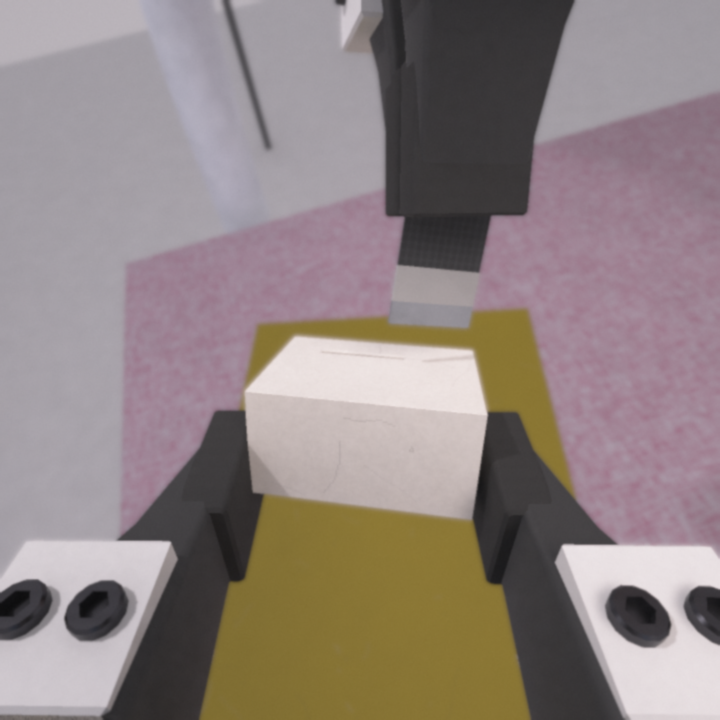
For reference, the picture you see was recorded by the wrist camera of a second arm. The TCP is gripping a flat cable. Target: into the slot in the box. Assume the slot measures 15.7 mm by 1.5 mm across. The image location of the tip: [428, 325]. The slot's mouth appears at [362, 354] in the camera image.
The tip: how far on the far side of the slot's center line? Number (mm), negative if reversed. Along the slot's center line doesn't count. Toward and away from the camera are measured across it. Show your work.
Tip at [428, 325], slot at [362, 354]
Gap along the axis ≈ 7.2 mm
Pushed straight in, it lands at [425, 363]
Its miss has a component of 4.8 px closer to the camera
Scale that way ≈ 1.91 px/mm
Offset = 4.8 / 1.91 = 2.5 mm
So: -2.5
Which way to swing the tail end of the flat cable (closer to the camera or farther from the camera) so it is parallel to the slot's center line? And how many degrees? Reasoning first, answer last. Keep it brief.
If it were straight, the flat cable would be seen about 73° from end-on
It's seen about 76° from end-on
Its tail end leans 76 - 73 = 3° farther from the camera, so its tip points closer to the camera
So: closer, 3°
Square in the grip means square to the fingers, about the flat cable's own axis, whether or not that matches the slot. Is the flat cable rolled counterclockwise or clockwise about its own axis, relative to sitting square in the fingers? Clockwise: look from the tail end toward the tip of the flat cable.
counterclockwise
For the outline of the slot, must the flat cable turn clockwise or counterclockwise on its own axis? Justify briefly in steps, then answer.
Across its tip, its midline runs from [388, 322] to [467, 327]
Matched to the slot, that would run from [386, 318] to [471, 332]
So it's rolled about 23° counterclockwise
So: clockwise
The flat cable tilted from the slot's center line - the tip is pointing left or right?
left
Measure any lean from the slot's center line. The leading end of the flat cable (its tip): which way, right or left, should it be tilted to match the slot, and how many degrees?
Right, 5°
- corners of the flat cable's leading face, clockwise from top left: [387, 322], [466, 326], [468, 328], [389, 323]
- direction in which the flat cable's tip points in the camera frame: [-0.13, 0.94, 0.33]
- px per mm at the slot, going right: 5.2
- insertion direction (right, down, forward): [-0.03, 0.93, 0.36]
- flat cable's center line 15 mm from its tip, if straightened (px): [436, 238]
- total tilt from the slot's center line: 6°
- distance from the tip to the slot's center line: 12.1 mm
